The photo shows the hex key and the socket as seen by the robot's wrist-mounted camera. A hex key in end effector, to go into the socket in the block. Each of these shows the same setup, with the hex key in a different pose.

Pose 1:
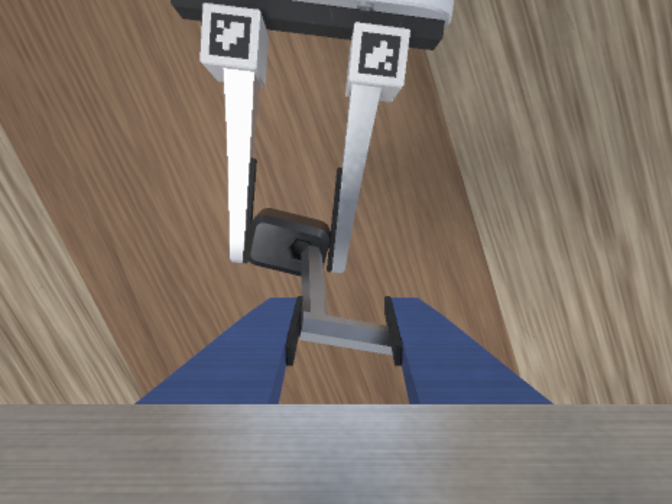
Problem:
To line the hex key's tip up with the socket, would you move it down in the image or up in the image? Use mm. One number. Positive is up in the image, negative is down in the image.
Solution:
0.6
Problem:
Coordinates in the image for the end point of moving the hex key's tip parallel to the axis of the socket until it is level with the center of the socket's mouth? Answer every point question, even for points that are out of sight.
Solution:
(312, 253)

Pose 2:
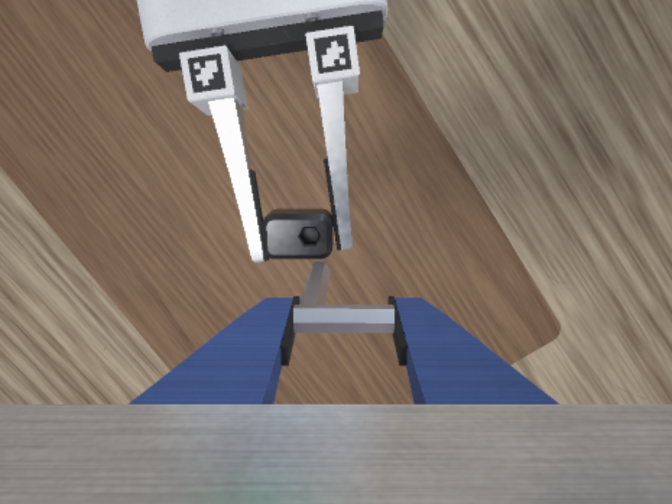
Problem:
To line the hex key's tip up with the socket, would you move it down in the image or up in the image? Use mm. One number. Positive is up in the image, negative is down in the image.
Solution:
5.6
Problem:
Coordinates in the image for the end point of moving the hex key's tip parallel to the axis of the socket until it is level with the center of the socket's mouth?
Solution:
(323, 251)

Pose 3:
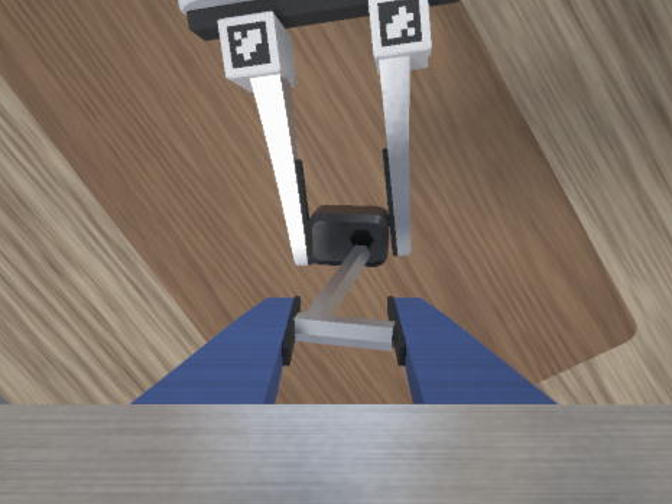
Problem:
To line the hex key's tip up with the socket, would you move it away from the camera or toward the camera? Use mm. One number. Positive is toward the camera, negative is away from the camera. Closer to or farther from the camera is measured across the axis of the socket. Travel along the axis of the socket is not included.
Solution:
3.8
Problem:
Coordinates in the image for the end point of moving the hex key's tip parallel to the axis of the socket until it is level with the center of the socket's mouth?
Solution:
(361, 253)

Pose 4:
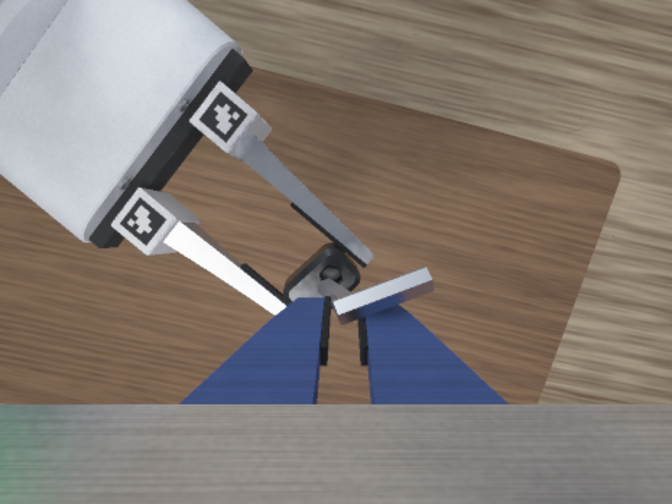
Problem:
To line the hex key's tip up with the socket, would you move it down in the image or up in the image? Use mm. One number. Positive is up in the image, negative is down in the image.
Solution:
1.3
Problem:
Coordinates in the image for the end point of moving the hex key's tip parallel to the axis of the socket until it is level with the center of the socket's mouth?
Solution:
(326, 280)

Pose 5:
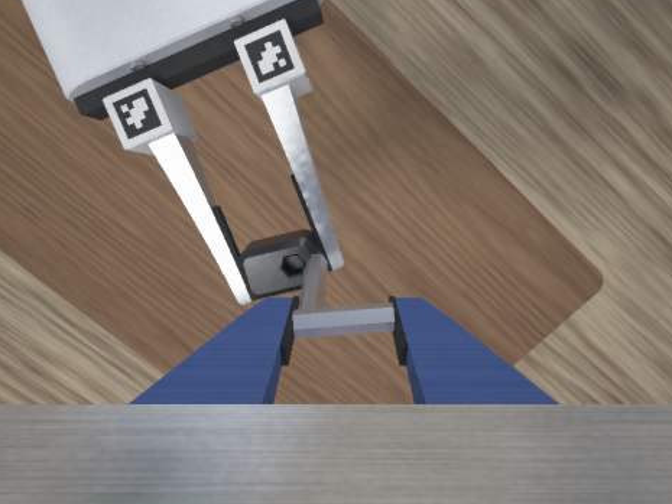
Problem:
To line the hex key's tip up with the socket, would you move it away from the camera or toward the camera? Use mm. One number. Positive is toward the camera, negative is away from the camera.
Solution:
-3.9
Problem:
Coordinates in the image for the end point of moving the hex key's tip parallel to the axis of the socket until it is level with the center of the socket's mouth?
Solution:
(317, 260)

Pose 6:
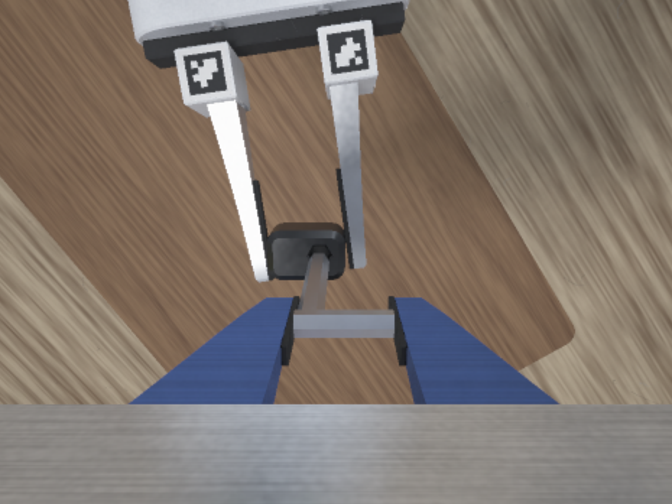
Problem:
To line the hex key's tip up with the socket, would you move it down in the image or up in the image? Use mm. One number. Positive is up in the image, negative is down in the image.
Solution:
0.0
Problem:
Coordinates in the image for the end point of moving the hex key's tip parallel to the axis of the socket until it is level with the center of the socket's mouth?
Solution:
(319, 256)

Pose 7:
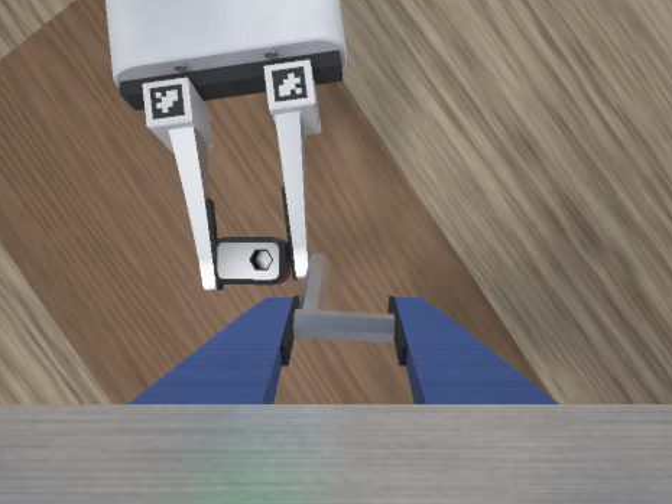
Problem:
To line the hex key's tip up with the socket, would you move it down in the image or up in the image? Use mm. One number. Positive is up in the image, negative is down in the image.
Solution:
0.6
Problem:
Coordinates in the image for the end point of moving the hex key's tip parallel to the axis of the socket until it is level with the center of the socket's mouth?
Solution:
(323, 261)

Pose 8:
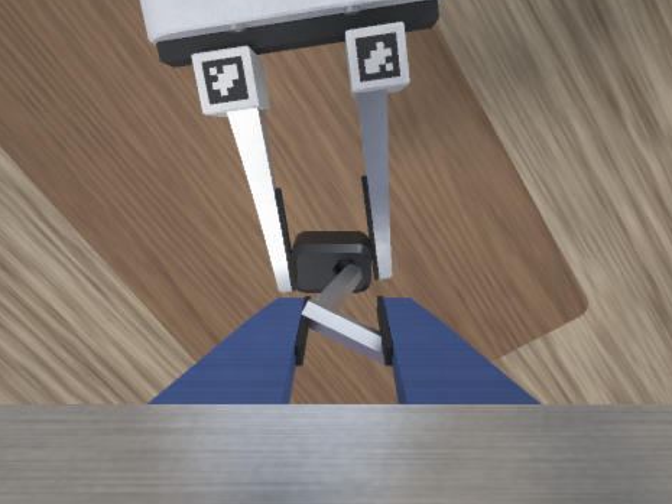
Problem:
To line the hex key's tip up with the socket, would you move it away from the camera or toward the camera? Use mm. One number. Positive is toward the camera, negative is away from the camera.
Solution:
0.8
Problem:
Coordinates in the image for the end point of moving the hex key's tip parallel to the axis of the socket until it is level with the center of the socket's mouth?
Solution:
(352, 272)
